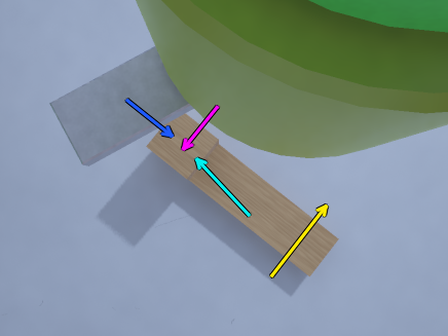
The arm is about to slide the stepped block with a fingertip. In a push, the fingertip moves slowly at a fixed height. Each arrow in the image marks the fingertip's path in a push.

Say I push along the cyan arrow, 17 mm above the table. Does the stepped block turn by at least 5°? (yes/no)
no
